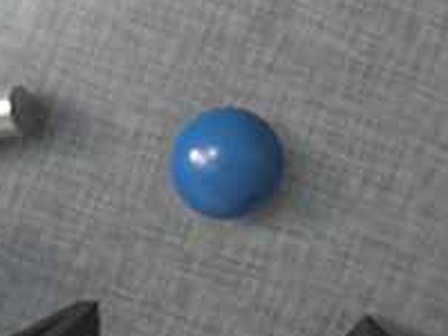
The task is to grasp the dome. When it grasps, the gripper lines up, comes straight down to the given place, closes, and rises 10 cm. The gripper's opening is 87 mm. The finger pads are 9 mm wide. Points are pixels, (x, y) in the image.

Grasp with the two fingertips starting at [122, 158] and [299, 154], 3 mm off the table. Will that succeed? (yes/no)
yes
